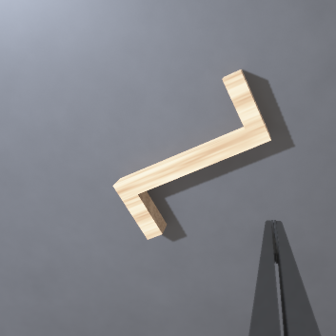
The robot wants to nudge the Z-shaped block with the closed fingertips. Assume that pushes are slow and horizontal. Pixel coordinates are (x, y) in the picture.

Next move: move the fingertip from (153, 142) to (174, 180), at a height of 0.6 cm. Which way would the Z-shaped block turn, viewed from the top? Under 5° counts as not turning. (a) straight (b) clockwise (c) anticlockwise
c
